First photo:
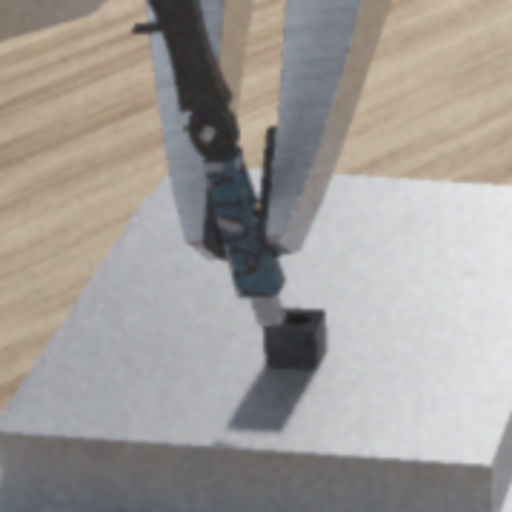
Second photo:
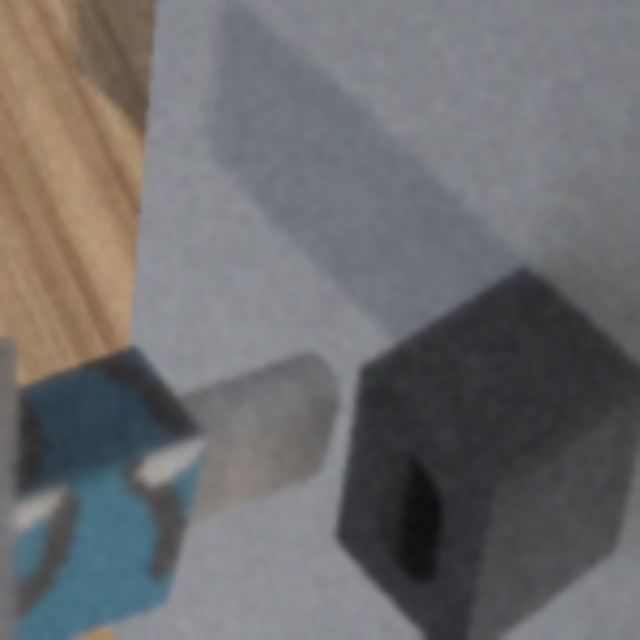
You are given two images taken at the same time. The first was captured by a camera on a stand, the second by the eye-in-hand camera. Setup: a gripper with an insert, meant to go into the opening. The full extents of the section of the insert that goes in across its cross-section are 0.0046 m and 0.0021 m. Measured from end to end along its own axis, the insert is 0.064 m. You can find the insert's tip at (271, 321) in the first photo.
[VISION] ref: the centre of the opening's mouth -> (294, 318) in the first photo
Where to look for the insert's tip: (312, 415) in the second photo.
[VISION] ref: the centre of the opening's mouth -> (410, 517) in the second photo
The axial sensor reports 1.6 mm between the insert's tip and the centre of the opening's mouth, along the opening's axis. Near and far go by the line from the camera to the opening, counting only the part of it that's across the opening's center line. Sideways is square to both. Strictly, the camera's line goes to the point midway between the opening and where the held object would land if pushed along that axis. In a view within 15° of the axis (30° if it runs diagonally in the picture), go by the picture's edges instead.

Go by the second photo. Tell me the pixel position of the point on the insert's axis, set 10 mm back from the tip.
(50, 509)

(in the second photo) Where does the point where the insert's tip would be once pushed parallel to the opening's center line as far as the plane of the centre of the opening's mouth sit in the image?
(349, 391)

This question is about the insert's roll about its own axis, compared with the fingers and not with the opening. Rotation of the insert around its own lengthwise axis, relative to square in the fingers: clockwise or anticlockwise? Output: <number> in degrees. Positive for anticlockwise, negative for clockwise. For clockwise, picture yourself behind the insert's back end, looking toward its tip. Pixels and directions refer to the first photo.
-1

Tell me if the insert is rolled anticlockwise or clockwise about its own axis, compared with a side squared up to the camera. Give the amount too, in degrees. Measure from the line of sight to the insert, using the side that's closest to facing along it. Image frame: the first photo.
Hard to tell from this view: somewhere between 46° clockwise and 5° clockwise. A closer look or another angle would help.

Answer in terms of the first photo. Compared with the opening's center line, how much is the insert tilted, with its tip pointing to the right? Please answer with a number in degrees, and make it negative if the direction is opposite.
10

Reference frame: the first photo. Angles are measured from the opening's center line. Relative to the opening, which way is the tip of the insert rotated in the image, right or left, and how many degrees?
Right, 10 degrees

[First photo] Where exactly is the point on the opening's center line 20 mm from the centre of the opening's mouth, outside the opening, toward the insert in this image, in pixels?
(288, 211)

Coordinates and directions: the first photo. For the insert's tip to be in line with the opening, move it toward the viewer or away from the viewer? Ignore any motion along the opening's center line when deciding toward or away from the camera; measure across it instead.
Away

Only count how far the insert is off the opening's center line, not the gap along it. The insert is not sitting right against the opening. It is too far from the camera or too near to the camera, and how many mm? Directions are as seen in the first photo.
Too near to the camera, by 2 mm.

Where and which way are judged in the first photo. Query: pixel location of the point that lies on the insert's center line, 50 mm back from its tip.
(192, 58)

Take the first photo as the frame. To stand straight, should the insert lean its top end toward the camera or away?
away

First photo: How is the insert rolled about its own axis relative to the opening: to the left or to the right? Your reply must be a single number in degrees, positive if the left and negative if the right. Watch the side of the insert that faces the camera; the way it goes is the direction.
0

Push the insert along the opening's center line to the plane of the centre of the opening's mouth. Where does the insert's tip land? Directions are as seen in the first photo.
(271, 329)

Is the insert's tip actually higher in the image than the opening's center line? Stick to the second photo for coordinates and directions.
Yes

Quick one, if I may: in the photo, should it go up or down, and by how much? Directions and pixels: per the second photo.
Down, 4 mm
